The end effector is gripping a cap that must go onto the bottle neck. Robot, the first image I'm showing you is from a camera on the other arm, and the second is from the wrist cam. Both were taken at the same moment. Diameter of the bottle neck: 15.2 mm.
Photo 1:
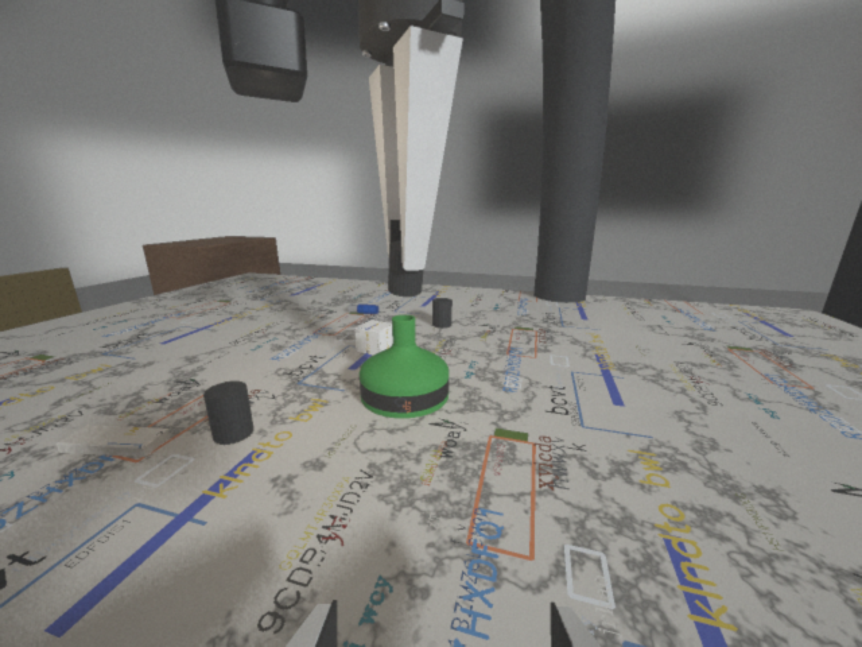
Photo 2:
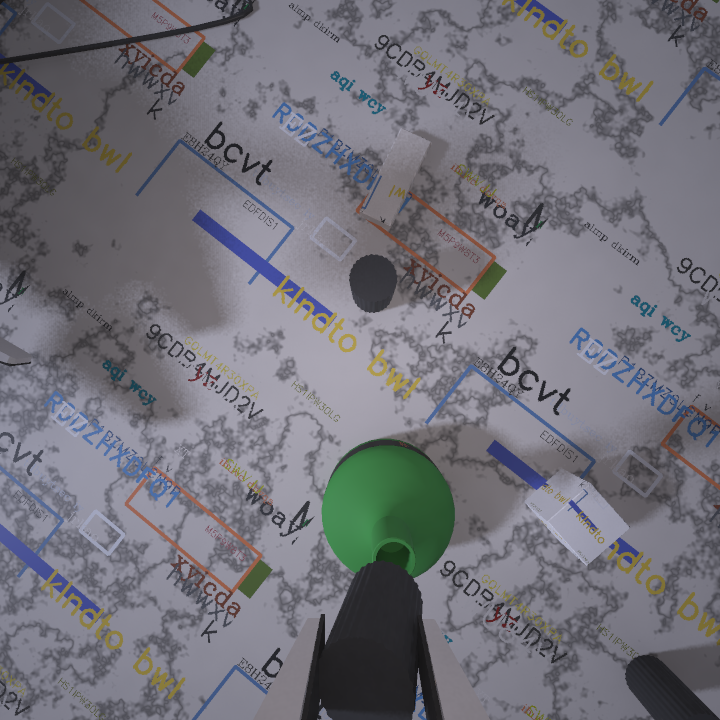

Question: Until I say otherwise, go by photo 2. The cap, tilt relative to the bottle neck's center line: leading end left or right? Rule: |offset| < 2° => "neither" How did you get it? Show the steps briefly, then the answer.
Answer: Leading end at (385, 598)
20 mm back along its center line: (371, 656)
If it were straight, that would be at (389, 658)
The difference has a component of 18.3 px left
At about 4.41 px/mm, that's 18.3 / 4.41 = 4.1 mm
Its tail end leans asin(4.1 / 20) = 12° that way, so its leading end points right
Answer: right
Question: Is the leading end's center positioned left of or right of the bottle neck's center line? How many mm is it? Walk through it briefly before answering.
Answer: Leading end at (385, 598), bottle neck at (394, 560)
Gap along the axis ≈ 19.1 mm
Pushed straight on, it lands at (382, 559)
Its miss has a component of 11.1 px left
Scale that way ≈ 2.92 px/mm
Offset = 11.1 / 2.92 = 3.8 mm
Answer: left, 3.8 mm
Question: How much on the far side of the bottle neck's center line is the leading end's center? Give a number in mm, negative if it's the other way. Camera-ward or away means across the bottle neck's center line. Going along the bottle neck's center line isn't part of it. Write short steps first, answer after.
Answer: Photo 2: leading end at (385, 598), bottle neck at (394, 560)
Photo 1: leading end at (404, 289), bottle neck at (403, 317)
Let g be the gap along the axis, d the offset away from photo 2's camera, and s the offset to the right in photo 2
s ≈ -3.8 mm
In photo 2 it looks 8.9 mm out along the axis: 0.49 g + 0.87 d + 0.02 s = 8.9
In photo 1 it looks 17.2 mm out along the axis: 0.95 g + 0.12 d + 0.27 s = 17.2
Solving: g = 19.3 mm, d = -0.5 mm
Answer: -0.5
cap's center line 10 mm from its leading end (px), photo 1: (405, 274)
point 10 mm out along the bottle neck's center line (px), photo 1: (403, 302)
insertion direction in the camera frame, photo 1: [-0.01, 0.95, 0.31]
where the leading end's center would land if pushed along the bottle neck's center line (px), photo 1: (405, 319)
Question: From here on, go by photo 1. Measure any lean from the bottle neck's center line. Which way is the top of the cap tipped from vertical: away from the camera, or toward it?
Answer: toward
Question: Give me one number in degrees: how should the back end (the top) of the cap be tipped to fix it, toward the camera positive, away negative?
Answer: -11°
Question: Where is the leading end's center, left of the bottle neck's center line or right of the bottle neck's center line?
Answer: right
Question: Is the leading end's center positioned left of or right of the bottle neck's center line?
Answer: right
